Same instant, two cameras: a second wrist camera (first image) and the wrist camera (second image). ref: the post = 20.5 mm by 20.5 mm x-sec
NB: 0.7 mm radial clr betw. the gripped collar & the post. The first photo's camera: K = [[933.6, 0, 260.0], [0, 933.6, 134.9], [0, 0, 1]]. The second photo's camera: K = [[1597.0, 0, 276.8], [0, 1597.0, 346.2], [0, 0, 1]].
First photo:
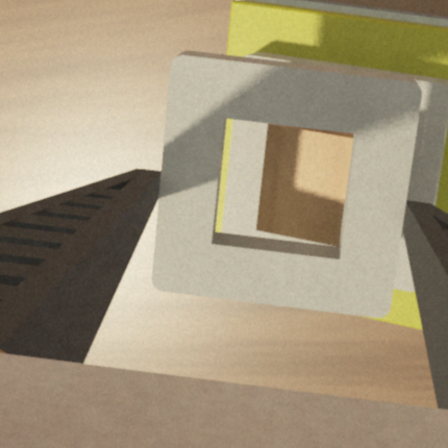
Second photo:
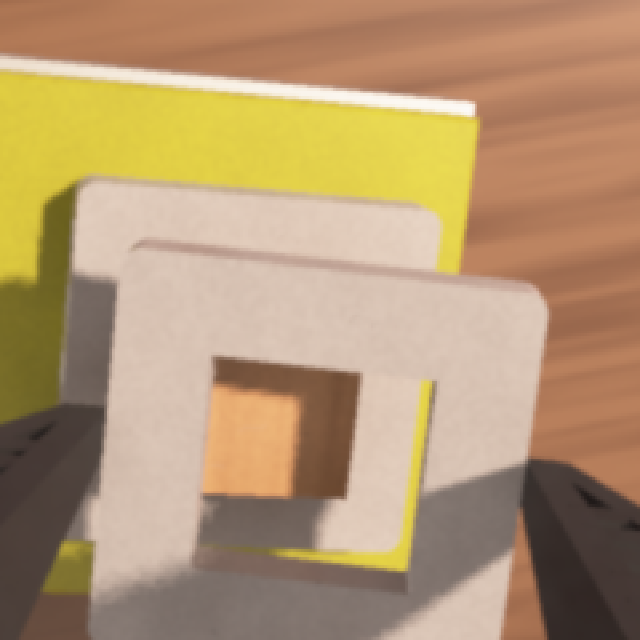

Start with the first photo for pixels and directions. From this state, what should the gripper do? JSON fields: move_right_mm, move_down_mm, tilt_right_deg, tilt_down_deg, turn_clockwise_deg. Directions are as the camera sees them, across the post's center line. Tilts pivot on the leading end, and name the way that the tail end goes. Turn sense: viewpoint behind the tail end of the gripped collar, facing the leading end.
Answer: {"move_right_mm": 3.5, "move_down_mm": 3.4, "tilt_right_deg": -13, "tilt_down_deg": -1, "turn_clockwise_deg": 0}

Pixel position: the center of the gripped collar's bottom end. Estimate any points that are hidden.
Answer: (284, 179)

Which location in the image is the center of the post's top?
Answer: (315, 187)

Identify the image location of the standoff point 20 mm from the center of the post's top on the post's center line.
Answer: (287, 217)

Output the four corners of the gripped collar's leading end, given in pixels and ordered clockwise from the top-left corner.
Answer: (177, 48), (419, 76), (385, 304), (156, 276)

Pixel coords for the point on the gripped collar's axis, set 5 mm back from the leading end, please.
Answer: (283, 187)

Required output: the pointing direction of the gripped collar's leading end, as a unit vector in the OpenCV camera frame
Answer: [0.06, -0.21, 0.98]

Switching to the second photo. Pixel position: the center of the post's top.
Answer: (264, 403)

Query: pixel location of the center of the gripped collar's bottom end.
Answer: (313, 457)

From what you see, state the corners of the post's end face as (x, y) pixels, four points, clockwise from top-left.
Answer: (177, 302), (369, 316), (346, 499), (159, 490)

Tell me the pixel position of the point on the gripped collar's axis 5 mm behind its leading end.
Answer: (311, 471)

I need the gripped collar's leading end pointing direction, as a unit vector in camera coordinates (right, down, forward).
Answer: [0.06, -0.21, 0.98]

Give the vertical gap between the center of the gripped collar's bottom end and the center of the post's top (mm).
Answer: 9

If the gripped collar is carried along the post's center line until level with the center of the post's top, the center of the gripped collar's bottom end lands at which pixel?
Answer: (296, 432)

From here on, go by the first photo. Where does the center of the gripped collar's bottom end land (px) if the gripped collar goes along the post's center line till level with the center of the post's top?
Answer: (296, 168)

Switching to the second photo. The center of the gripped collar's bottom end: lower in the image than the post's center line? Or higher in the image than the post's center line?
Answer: lower

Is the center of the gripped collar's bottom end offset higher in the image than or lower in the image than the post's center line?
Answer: lower
